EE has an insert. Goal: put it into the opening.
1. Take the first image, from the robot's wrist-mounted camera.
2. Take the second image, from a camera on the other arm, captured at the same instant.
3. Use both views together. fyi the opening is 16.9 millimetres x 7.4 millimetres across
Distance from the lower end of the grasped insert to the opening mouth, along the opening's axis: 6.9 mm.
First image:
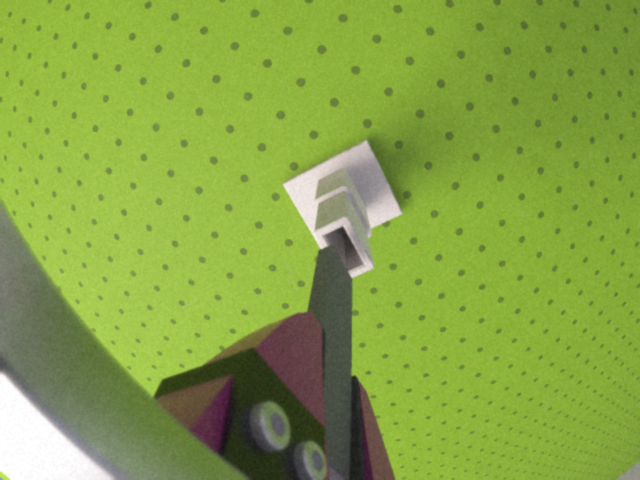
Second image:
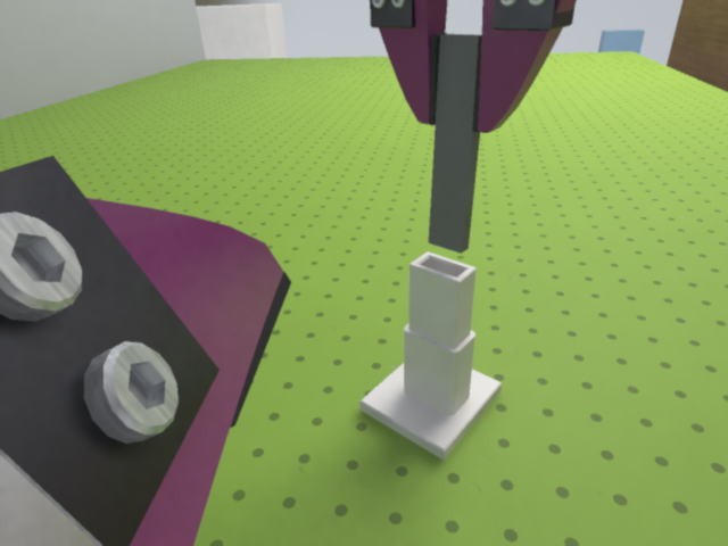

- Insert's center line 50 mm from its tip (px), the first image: (326, 372)
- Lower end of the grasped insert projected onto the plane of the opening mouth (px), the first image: (335, 255)

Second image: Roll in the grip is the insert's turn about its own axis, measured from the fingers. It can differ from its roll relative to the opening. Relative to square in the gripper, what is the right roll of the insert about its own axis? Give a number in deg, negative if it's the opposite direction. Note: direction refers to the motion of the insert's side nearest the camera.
0

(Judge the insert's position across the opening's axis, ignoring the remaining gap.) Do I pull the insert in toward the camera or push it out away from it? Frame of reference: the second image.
Pull it in toward the camera, 3 mm.

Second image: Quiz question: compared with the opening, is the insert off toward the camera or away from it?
Away from it
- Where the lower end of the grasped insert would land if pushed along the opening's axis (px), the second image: (447, 261)
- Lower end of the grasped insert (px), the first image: (335, 264)
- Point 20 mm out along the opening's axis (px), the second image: (444, 218)
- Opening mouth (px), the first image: (344, 250)
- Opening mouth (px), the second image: (442, 265)
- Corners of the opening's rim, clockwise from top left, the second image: (418, 263), (429, 255), (466, 268), (456, 276)

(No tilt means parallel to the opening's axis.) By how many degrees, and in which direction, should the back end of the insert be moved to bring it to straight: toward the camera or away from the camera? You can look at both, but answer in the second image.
2°, toward the camera

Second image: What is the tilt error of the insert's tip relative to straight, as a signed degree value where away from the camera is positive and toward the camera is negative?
-2°

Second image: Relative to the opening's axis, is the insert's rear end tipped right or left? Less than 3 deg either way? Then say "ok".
ok
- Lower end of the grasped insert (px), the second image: (447, 246)
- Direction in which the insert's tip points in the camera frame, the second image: [0.01, 0.88, 0.48]
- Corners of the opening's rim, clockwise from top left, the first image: (324, 235), (343, 226), (364, 265), (346, 273)
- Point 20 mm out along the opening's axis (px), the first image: (346, 279)

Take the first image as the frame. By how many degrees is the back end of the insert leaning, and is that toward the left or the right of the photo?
2°, toward the left.

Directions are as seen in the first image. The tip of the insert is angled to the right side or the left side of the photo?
It is angled to the right side.

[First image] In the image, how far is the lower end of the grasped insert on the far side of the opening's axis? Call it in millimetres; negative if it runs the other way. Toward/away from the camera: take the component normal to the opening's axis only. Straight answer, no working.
2
